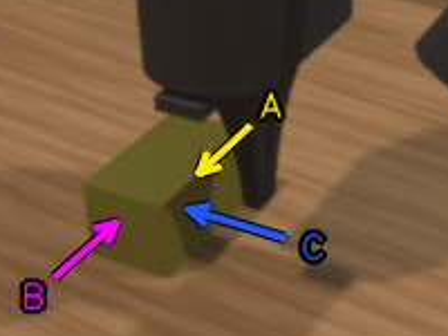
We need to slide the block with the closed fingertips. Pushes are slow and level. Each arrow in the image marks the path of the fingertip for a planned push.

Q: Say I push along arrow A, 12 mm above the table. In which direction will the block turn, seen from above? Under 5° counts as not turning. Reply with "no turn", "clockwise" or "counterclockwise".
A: no turn
